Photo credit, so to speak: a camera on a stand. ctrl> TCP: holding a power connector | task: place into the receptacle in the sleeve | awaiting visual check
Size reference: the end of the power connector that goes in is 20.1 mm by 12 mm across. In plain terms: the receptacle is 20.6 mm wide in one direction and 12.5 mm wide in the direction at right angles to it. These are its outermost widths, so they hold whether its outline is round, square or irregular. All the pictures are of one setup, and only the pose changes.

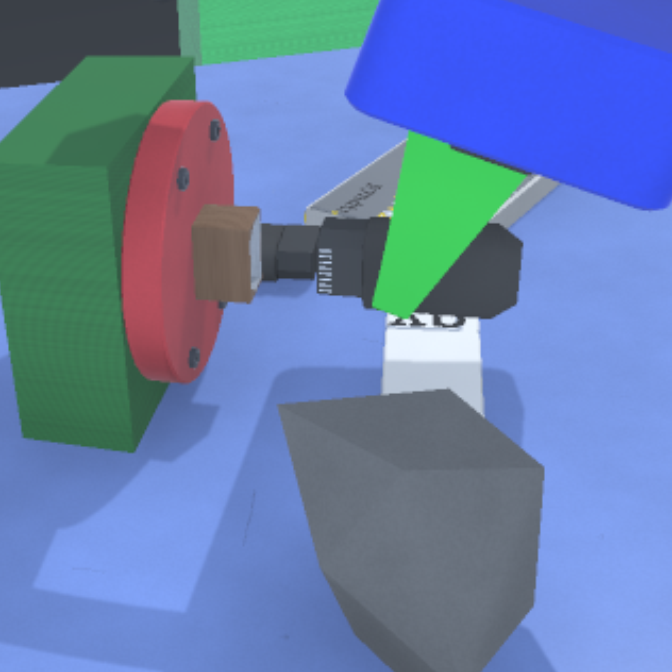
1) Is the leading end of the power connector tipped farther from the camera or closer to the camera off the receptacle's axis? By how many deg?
0 degrees
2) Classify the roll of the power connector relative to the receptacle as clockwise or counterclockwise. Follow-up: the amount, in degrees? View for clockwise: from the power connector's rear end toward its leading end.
0 degrees

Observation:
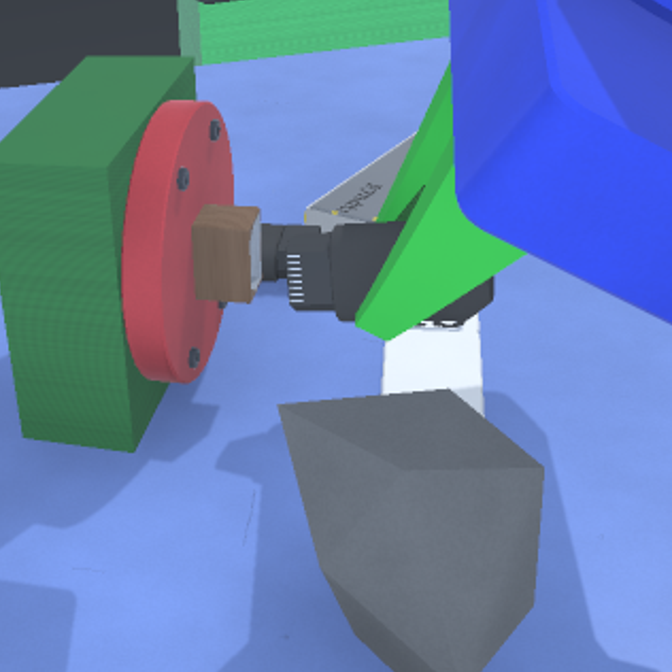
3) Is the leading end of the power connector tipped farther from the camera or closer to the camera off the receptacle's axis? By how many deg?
8 degrees farther
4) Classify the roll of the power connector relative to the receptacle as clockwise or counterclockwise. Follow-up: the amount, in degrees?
16 degrees clockwise

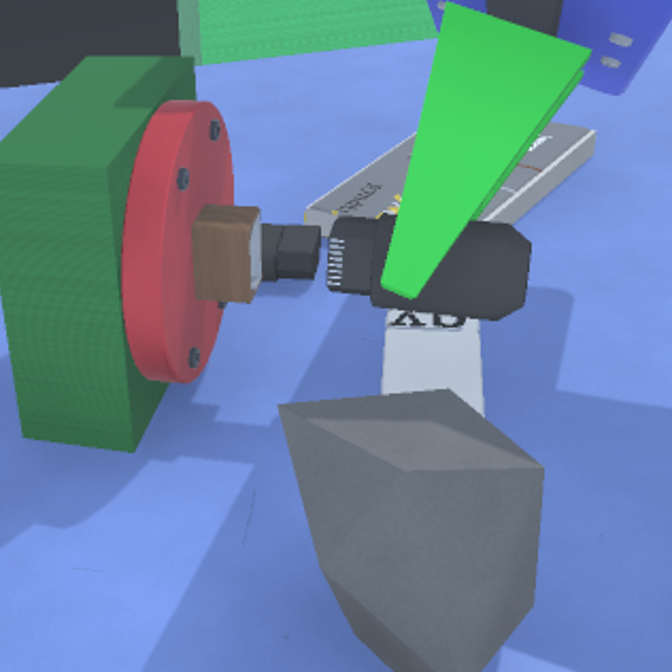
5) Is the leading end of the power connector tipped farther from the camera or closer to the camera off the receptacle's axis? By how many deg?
3 degrees farther
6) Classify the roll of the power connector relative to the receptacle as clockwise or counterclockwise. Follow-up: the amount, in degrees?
12 degrees clockwise

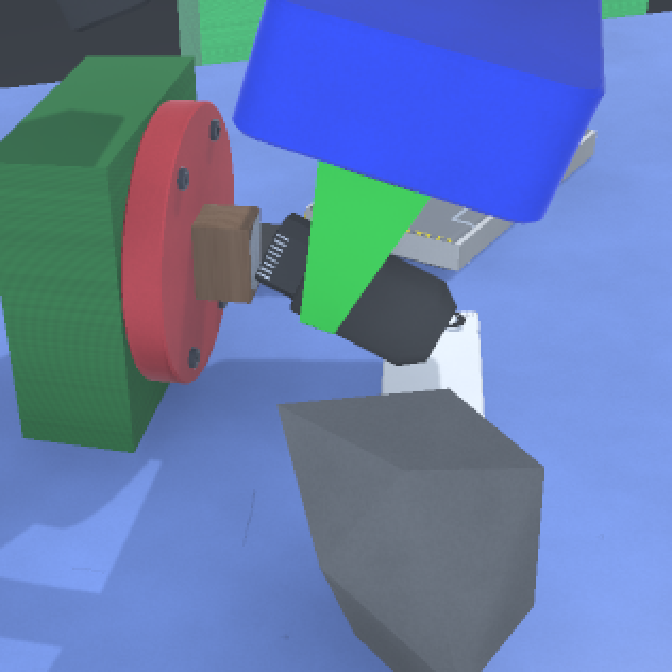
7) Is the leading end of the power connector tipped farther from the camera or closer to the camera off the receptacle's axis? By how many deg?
3 degrees closer
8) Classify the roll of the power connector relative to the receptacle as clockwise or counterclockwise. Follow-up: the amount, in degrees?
14 degrees clockwise

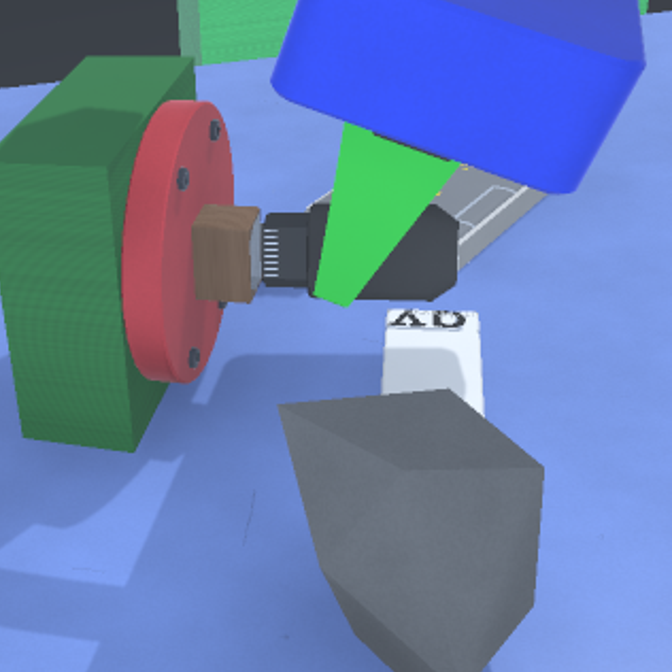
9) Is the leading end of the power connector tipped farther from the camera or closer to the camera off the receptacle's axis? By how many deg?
3 degrees closer
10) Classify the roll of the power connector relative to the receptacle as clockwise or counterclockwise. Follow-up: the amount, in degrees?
21 degrees clockwise

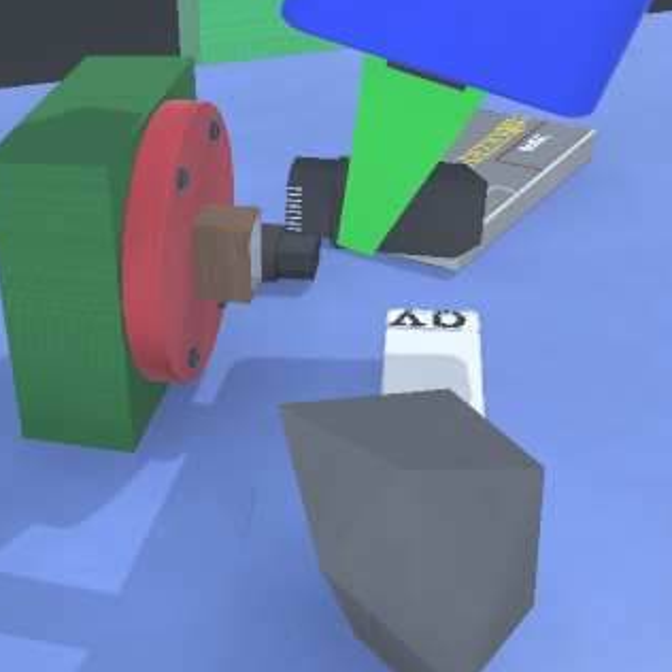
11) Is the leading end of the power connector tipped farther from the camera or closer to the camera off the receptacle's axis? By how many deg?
1 degree closer
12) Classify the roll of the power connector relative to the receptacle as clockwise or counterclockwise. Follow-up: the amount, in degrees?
0 degrees

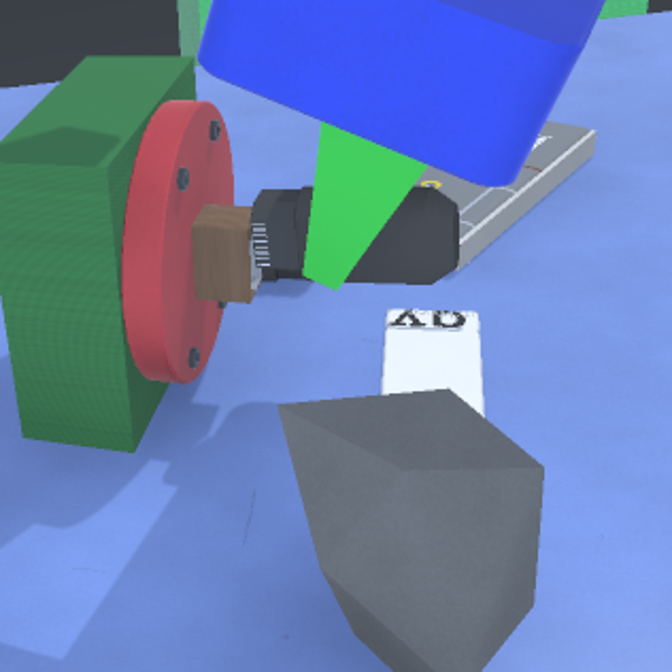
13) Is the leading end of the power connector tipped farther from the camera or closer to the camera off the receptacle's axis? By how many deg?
6 degrees farther
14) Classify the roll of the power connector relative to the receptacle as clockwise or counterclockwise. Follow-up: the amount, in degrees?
1 degree counterclockwise

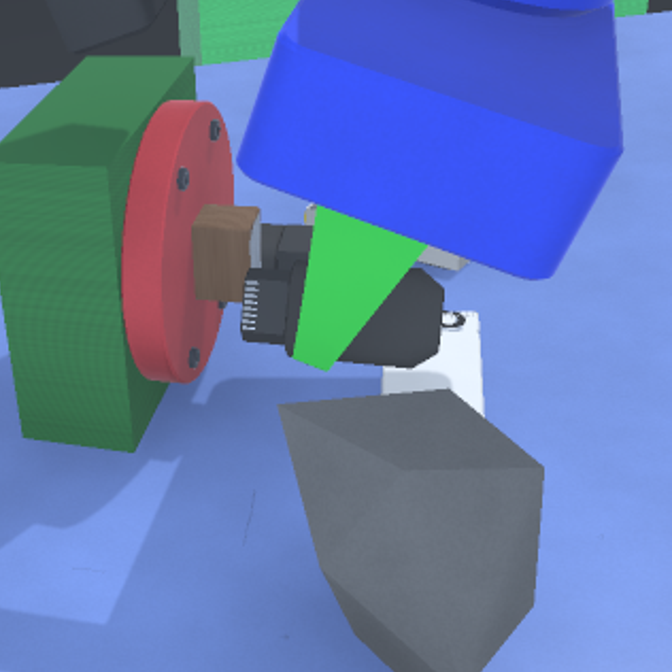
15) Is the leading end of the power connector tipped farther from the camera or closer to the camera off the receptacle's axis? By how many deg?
0 degrees
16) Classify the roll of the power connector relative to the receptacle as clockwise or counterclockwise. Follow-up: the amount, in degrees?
29 degrees clockwise
